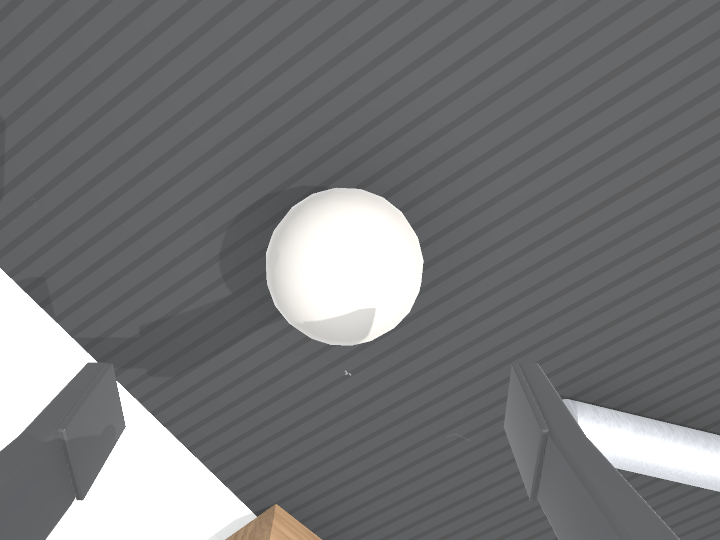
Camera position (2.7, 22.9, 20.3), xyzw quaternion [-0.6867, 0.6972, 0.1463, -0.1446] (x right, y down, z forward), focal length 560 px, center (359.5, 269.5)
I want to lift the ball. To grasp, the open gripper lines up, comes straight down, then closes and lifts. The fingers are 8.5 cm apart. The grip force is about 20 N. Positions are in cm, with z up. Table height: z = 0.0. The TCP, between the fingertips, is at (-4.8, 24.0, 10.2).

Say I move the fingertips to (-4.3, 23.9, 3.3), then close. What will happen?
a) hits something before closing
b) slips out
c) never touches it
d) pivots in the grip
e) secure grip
e
